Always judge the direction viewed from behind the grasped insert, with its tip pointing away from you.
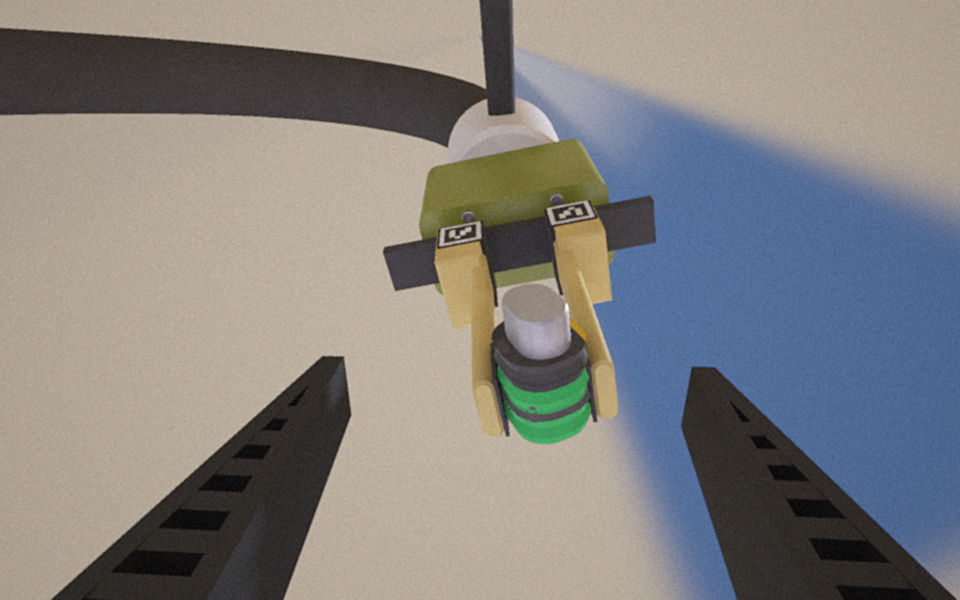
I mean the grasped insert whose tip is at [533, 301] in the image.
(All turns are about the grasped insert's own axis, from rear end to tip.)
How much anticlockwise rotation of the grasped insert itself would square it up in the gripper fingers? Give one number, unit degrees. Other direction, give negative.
20.3
